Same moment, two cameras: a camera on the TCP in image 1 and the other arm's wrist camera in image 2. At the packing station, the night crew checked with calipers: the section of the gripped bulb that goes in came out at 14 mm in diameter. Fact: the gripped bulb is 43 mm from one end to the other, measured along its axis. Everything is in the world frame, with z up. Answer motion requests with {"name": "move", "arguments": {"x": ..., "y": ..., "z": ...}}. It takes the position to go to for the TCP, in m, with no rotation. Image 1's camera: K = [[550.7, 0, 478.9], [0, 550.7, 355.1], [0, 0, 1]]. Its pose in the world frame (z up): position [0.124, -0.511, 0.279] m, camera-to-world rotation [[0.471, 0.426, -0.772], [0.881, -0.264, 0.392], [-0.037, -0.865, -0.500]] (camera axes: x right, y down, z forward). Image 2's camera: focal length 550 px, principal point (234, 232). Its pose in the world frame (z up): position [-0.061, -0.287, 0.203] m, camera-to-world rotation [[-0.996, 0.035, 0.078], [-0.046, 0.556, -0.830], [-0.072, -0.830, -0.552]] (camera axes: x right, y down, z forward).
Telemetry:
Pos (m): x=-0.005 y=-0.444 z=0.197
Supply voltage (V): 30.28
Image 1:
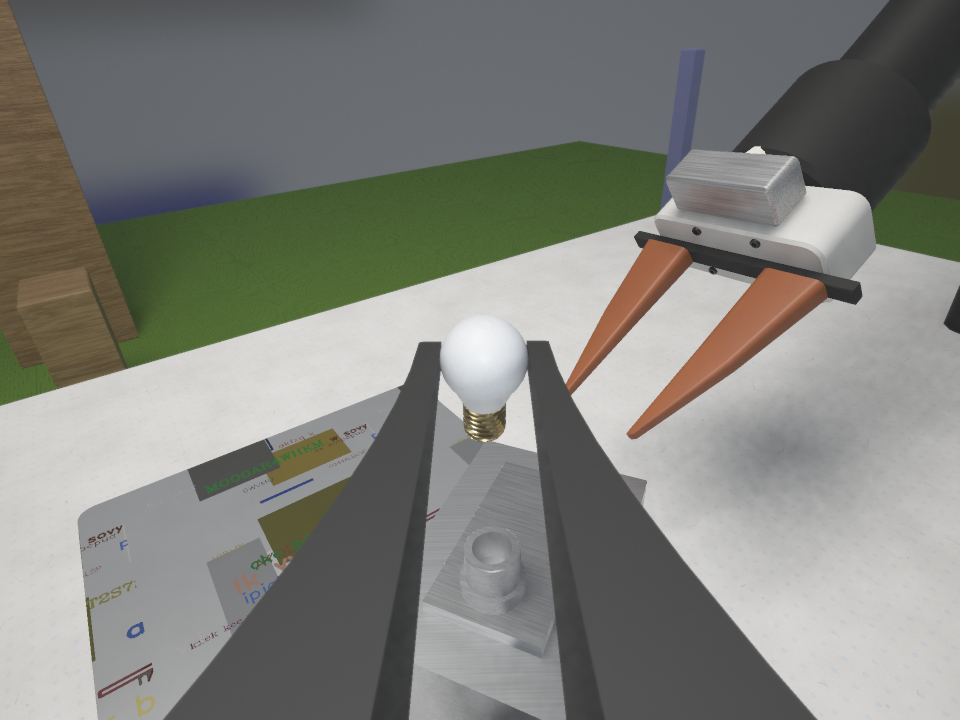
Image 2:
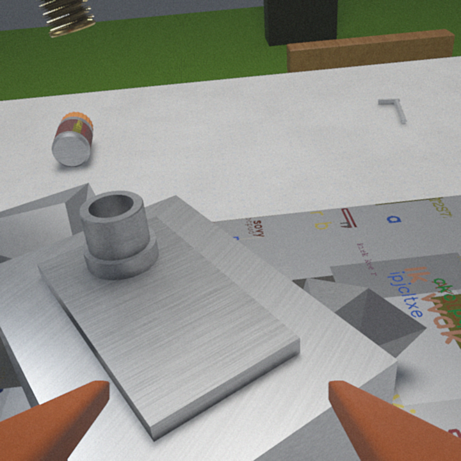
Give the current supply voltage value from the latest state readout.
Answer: 30.28 V
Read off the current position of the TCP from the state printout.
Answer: x=-0.005 y=-0.444 z=0.197
